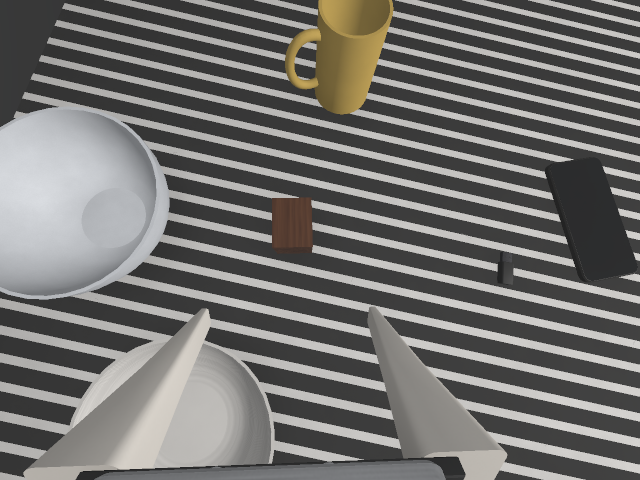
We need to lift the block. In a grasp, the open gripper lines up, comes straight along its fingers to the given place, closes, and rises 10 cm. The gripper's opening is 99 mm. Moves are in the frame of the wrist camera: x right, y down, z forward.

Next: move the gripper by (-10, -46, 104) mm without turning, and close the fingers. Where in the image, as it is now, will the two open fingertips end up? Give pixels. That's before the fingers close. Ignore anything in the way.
(241, 241) and (340, 241)

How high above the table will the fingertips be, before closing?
49 mm

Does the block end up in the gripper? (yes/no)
yes
